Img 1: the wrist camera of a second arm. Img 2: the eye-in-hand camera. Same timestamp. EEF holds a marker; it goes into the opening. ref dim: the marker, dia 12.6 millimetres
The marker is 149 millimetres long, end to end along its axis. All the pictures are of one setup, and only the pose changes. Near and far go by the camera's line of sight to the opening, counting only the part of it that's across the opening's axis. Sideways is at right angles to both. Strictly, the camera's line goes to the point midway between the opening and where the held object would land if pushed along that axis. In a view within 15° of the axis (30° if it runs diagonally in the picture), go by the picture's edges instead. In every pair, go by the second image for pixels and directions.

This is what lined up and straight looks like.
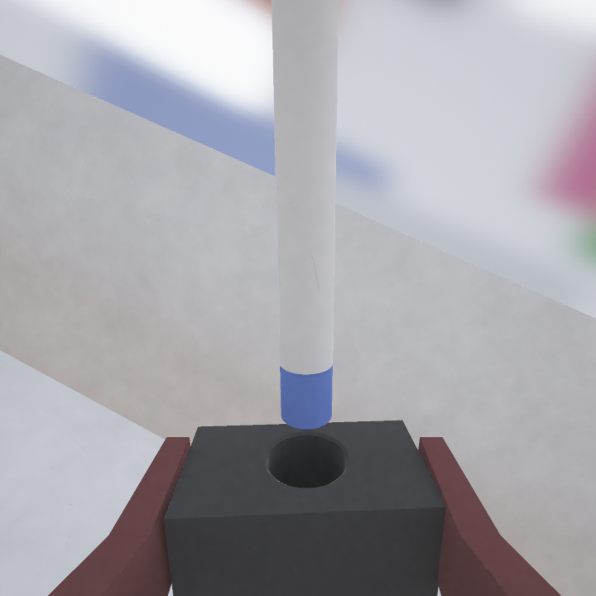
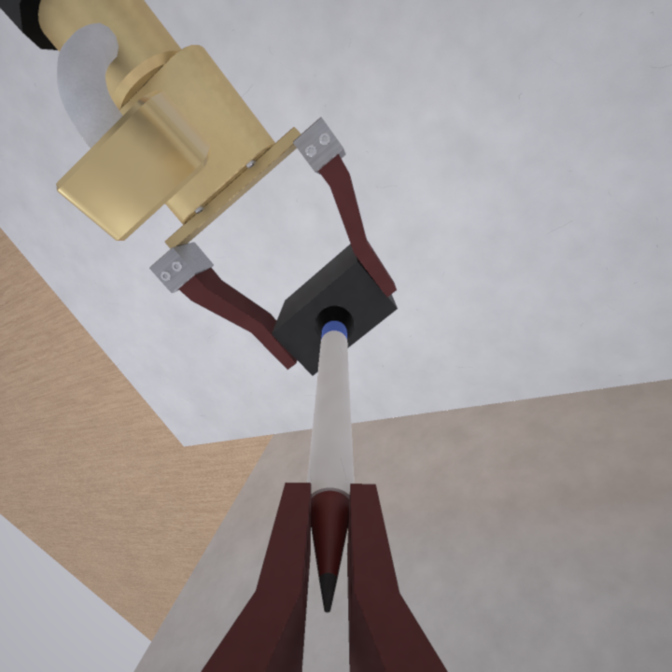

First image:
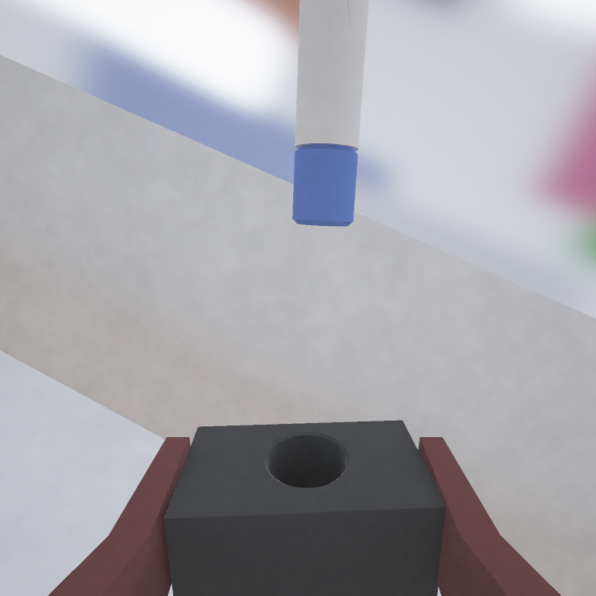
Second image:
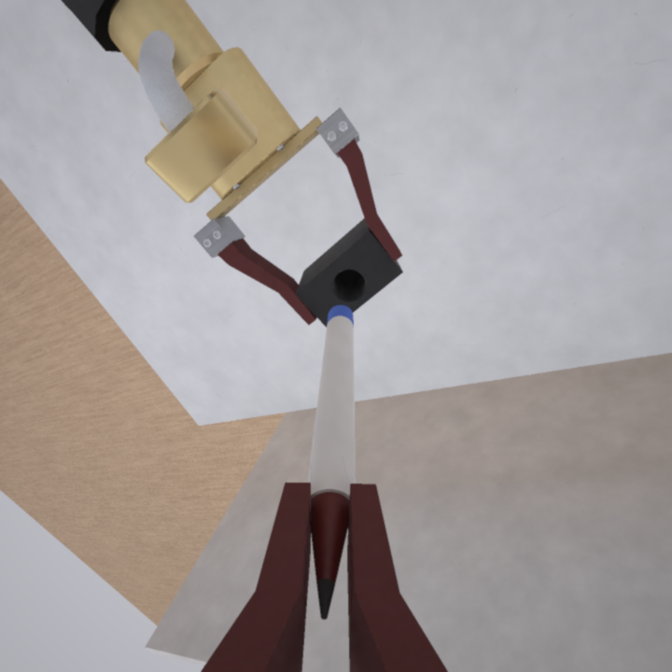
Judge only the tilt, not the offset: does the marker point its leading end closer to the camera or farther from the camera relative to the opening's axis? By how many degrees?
closer, 3 degrees
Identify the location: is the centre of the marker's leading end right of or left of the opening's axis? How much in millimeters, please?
left, 5 mm
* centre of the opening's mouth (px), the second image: (349, 285)
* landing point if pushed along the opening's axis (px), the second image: (341, 284)
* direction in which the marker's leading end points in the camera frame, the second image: [0.02, -0.43, 0.90]

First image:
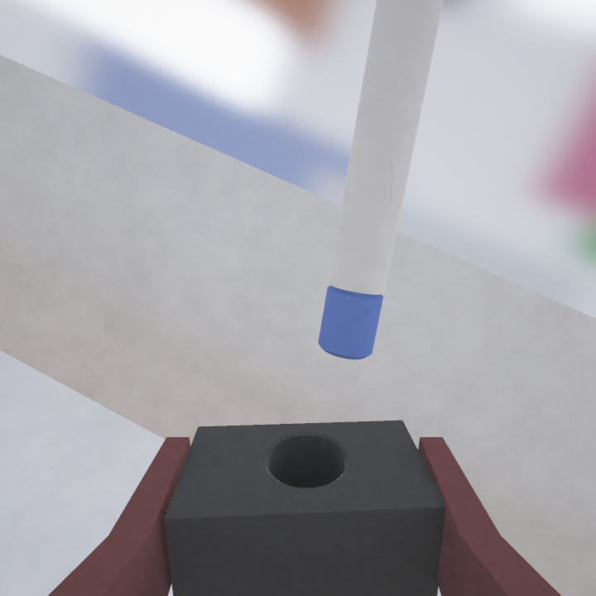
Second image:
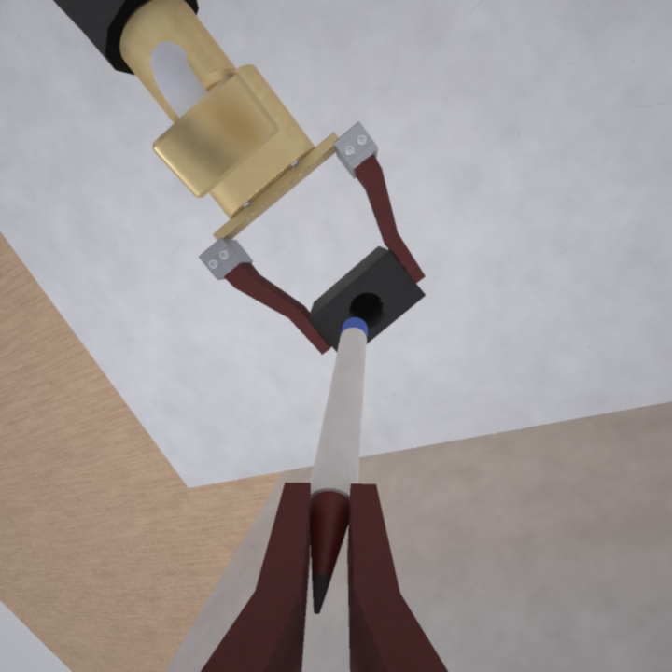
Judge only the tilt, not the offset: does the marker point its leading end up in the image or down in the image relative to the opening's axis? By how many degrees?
up, 8 degrees
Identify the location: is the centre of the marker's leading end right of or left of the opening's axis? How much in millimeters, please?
left, 8 mm
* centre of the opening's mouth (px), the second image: (367, 310)
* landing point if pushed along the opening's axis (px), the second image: (352, 316)
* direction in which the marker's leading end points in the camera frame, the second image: [0.07, -0.38, 0.92]

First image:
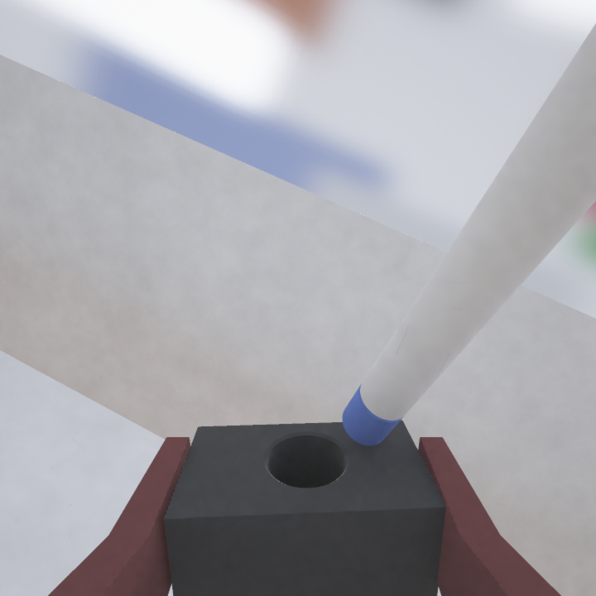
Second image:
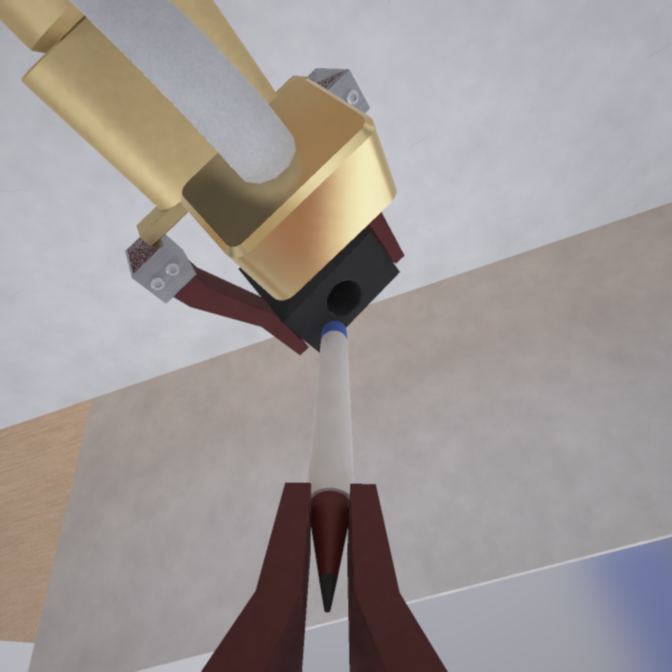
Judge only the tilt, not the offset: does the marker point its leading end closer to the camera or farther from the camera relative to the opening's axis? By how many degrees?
farther, 30 degrees
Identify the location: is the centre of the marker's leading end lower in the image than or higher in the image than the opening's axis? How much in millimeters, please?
lower, 16 mm
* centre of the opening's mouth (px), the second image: (345, 299)
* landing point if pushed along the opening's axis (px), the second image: (329, 327)
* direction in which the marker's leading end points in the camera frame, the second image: [-0.01, -0.37, 0.93]

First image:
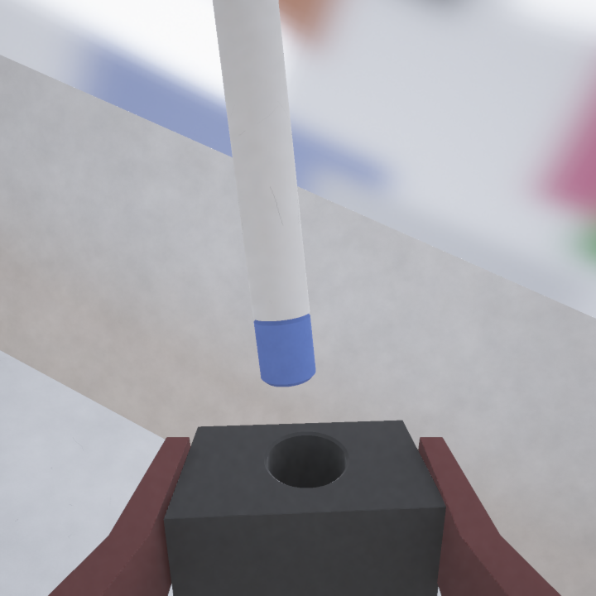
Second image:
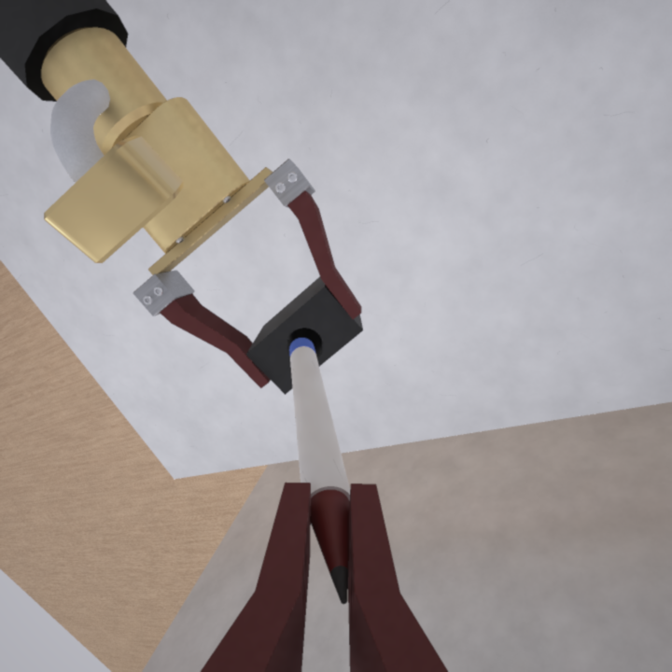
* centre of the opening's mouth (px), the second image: (304, 345)
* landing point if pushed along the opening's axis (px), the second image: (305, 335)
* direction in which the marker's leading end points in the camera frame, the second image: [-0.14, -0.30, 0.94]
